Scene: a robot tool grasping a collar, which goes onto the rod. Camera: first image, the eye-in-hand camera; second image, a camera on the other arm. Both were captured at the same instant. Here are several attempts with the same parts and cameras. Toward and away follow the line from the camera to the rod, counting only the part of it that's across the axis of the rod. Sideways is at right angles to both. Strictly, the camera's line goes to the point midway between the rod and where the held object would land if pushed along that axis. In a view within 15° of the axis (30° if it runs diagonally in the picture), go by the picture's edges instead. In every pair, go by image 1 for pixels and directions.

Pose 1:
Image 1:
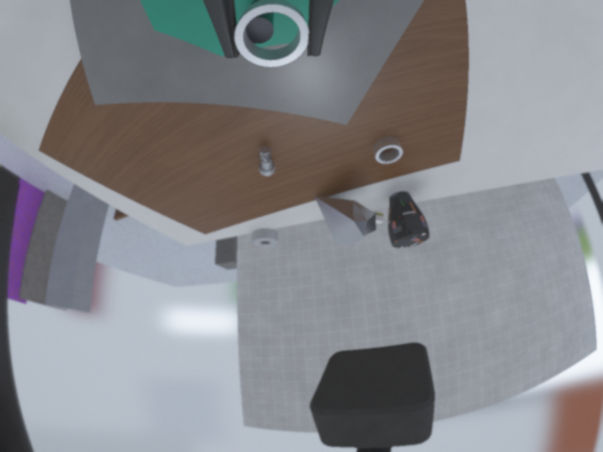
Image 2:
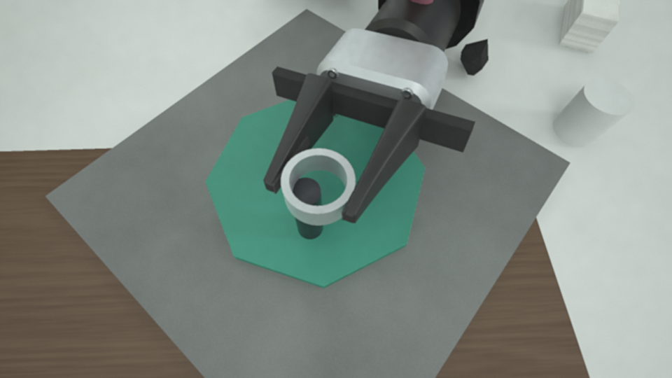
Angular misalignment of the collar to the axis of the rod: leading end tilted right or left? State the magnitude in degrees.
0°

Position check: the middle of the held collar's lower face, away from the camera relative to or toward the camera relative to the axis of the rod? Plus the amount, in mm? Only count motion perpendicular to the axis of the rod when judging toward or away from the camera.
Toward, 2.1 mm

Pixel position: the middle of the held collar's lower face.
(272, 27)

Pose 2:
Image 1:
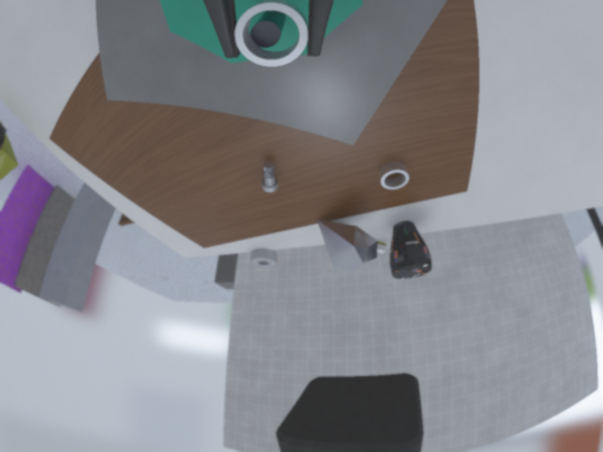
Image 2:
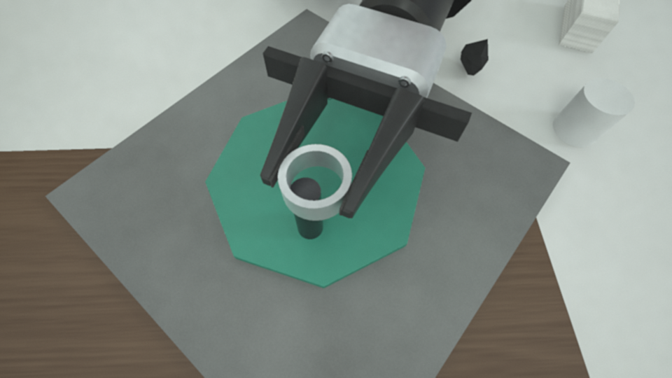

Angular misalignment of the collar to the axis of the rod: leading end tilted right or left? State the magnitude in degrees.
Right, 1°

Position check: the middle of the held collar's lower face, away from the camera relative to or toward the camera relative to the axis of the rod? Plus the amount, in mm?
Toward, 4.1 mm

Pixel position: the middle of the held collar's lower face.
(274, 29)

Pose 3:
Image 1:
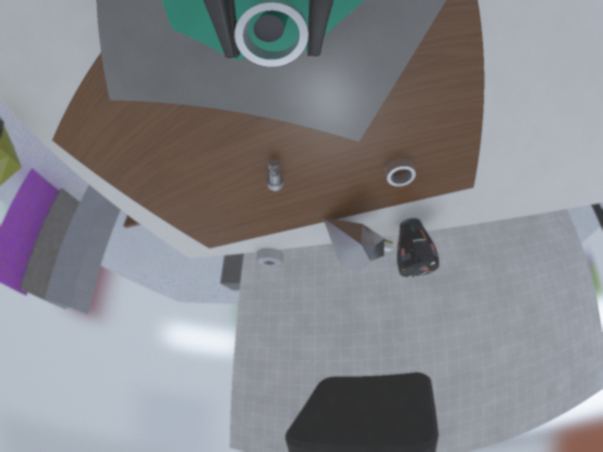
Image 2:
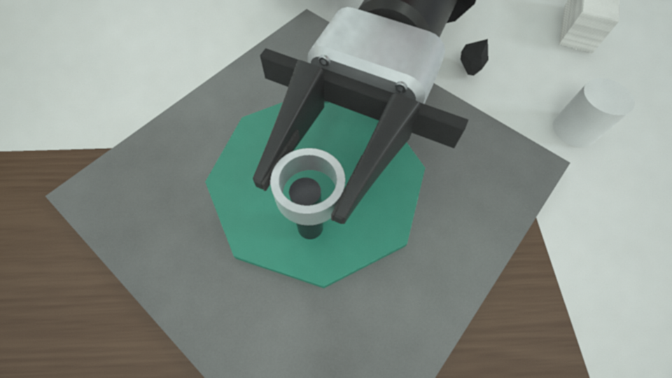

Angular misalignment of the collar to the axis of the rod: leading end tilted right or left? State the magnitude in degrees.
0°

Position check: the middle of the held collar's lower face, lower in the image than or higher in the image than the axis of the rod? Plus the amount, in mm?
Lower, 0.1 mm

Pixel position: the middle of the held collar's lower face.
(274, 29)
